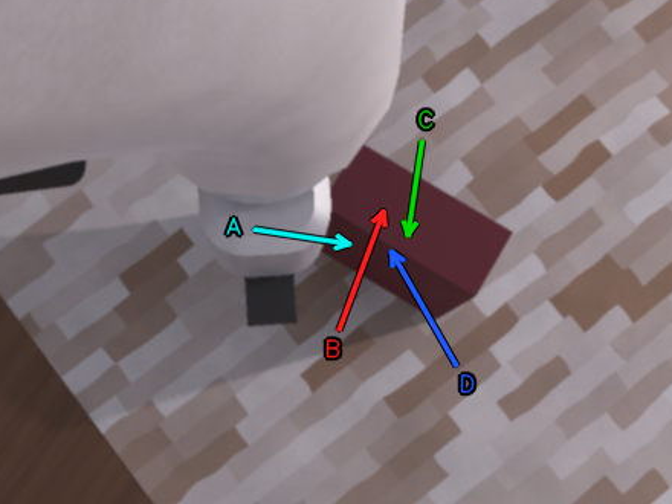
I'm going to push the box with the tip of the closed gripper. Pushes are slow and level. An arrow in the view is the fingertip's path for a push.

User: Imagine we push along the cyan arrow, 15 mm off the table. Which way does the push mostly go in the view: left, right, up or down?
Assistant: right

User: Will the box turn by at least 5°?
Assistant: No
